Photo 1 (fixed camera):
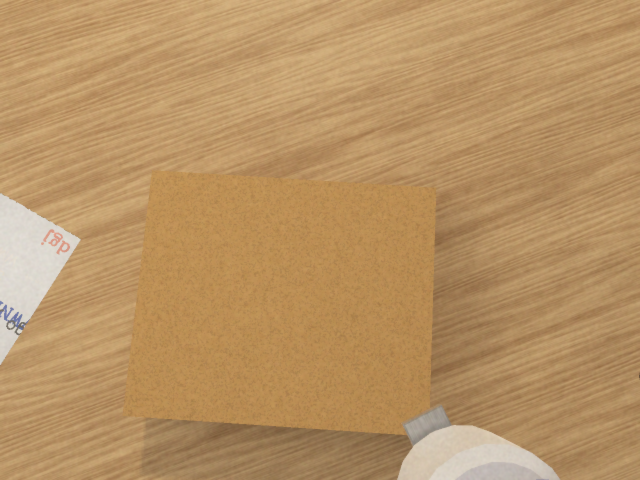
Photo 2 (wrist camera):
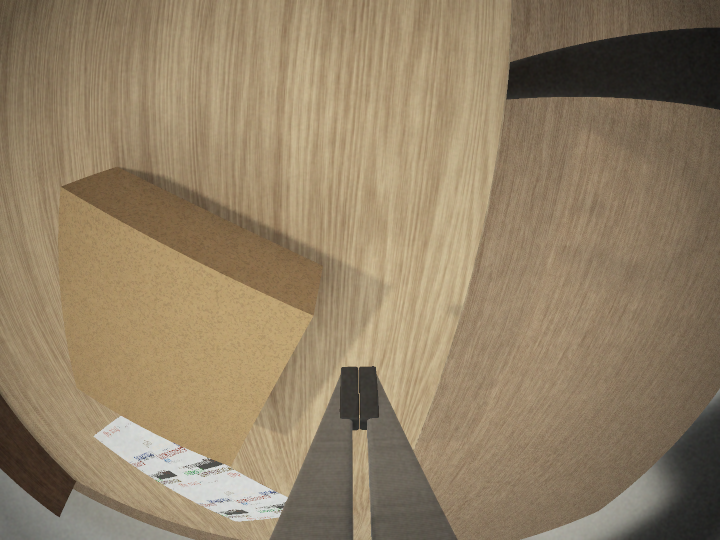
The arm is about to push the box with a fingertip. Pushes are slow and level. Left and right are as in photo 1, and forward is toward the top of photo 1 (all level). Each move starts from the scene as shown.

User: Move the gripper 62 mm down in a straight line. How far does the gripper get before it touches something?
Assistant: All the way

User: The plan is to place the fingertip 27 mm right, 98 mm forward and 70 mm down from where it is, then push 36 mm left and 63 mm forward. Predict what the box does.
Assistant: It slides, and turns counterclockwise by about 15° (seen from above).

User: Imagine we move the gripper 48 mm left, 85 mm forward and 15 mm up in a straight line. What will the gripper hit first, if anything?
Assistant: Nothing

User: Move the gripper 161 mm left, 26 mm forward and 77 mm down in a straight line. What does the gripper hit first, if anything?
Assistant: The box

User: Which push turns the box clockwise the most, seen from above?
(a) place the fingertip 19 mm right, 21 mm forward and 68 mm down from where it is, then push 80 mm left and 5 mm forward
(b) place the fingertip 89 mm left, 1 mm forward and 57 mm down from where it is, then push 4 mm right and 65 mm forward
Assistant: (a)

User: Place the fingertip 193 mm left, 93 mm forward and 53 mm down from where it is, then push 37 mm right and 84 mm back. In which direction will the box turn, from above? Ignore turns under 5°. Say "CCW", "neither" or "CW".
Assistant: CCW

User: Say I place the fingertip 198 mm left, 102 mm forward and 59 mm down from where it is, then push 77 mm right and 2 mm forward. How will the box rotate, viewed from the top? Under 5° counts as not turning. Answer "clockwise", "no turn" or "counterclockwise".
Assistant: no turn

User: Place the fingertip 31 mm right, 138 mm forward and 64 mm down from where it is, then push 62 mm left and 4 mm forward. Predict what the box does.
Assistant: It slides, and turns counterclockwise by about 15° (seen from above).

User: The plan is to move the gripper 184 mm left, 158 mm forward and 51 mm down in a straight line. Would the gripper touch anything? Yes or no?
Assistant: Yes

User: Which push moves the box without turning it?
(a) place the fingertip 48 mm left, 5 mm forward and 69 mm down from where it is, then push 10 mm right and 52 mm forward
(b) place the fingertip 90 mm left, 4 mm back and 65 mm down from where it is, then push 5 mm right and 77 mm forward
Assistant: (b)

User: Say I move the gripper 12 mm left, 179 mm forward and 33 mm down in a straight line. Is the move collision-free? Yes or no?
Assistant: No

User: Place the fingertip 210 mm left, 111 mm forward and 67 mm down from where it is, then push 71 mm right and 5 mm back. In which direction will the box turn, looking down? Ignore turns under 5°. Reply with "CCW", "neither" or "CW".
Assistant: neither
